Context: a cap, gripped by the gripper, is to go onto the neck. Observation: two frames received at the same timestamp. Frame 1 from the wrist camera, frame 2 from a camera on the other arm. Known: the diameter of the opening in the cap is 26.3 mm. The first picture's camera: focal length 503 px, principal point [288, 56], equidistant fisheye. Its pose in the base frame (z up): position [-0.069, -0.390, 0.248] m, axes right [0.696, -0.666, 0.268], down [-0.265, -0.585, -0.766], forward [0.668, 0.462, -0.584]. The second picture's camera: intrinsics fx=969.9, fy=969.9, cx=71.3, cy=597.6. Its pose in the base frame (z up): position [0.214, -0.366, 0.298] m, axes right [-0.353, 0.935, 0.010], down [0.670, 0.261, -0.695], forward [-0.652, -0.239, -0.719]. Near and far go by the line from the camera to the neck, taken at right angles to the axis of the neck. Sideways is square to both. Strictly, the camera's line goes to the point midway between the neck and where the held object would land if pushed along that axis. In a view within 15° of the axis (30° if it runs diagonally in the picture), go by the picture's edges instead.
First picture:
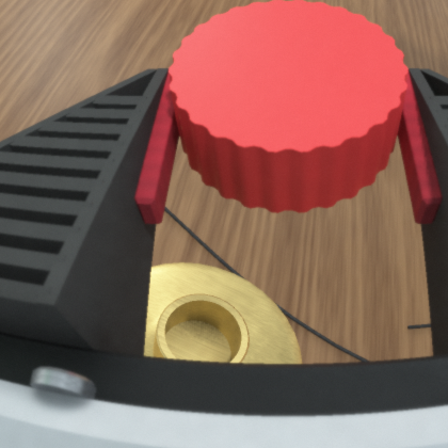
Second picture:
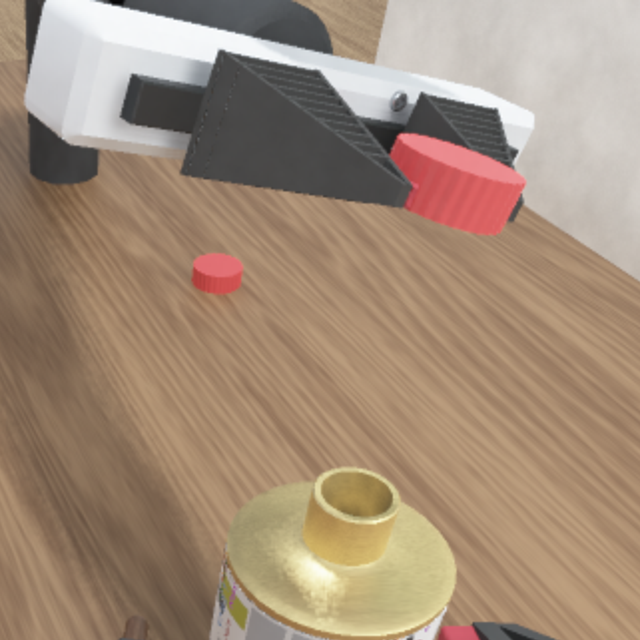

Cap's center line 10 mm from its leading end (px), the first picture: [288, 69]
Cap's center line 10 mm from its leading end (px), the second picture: [459, 164]
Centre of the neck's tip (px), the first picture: [203, 334]
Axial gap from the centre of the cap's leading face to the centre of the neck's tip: 0.0863 m
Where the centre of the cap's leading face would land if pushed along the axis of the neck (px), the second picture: [356, 493]
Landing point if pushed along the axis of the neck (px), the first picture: [203, 335]
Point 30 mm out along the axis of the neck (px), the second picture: [380, 409]
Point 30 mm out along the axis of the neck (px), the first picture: [221, 291]
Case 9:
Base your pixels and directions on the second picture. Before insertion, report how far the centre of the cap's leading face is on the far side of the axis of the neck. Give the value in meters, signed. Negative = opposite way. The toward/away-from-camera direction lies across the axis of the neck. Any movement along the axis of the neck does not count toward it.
0.0002
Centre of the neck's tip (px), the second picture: [356, 493]
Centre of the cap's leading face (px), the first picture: [288, 124]
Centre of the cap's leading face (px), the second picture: [438, 207]
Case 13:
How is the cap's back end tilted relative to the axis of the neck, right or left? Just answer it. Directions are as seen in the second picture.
Right
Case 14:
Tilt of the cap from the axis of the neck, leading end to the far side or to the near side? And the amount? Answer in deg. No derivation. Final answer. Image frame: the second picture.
Near side, 11.7°
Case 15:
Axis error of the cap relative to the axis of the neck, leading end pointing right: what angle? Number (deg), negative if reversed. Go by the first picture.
14.9
